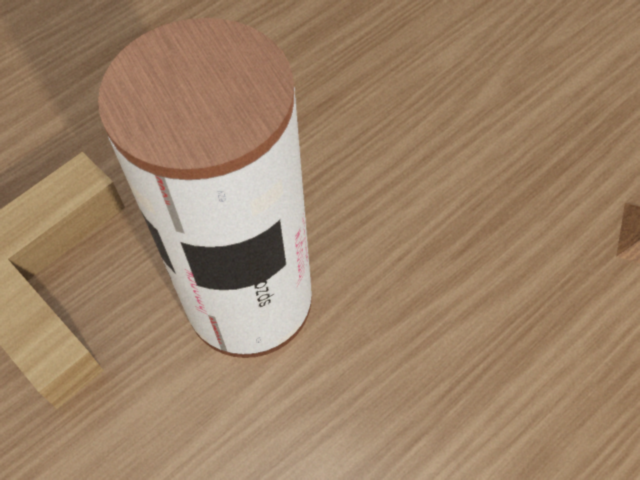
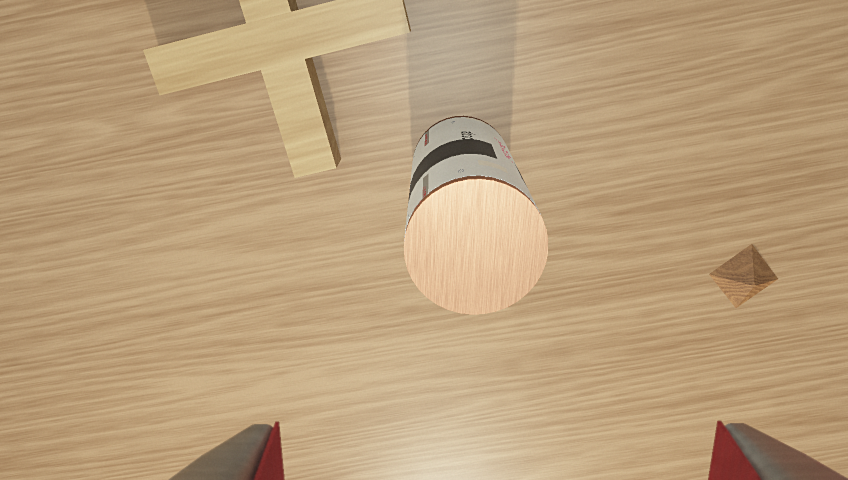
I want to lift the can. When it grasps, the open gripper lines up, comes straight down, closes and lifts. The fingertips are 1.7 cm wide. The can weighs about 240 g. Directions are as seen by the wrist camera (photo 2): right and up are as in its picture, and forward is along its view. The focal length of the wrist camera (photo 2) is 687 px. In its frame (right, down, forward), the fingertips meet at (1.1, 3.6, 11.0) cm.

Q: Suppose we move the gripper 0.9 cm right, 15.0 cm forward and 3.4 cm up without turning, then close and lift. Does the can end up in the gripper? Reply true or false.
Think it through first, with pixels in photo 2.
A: Open fingertips: (389, 246) and (569, 245)
Their height above the table: 12.6 cm
Way in: clear.
The fingers overlap it by 0.8 cm from their tips.
Width at the pads: 5.2 cm
Once gripped, the pads press on it head-on.
Weight: about 240 g
Center of mass: (466, 198), 0.1 cm horizontally from the middle of where it's gripped
The pads can hold that.
Answer: true

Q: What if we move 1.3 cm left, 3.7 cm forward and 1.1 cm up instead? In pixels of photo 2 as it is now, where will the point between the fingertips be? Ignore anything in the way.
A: (419, 356)
